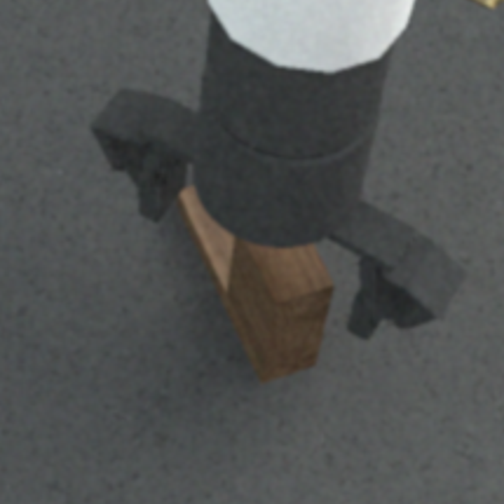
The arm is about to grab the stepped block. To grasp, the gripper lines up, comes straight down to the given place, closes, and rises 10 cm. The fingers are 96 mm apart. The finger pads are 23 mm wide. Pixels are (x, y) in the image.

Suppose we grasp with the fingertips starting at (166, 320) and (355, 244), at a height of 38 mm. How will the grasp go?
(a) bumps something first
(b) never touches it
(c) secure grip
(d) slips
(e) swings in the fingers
c
